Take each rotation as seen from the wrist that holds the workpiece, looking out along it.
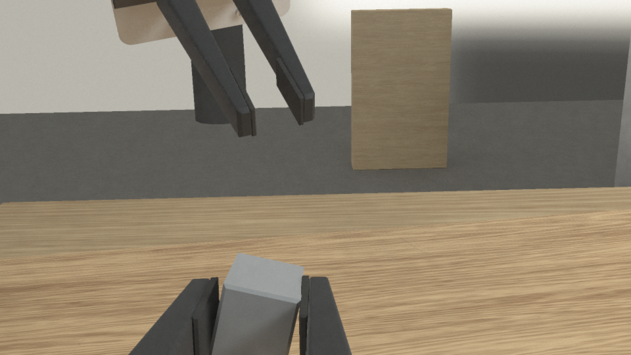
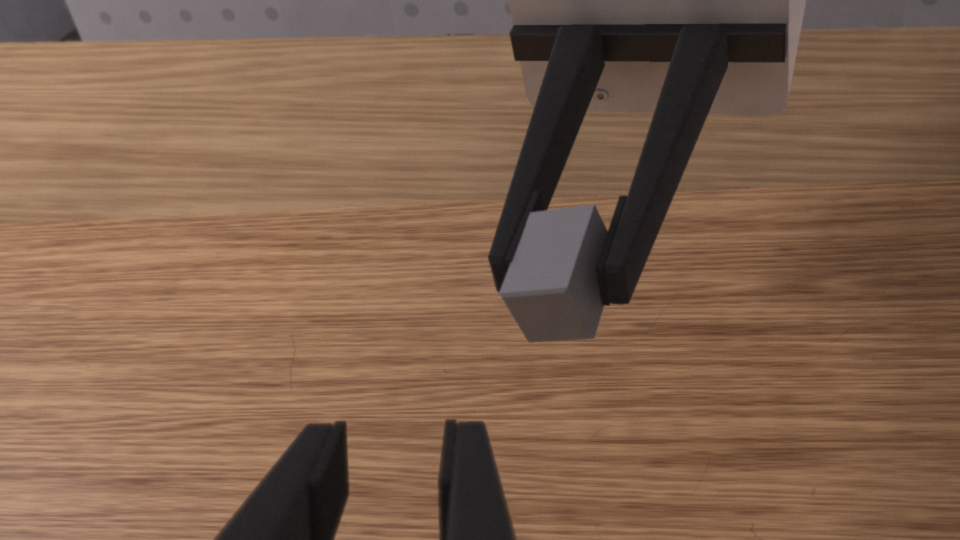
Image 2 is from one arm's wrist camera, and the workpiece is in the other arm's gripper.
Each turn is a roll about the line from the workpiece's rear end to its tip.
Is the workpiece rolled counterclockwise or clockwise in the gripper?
clockwise
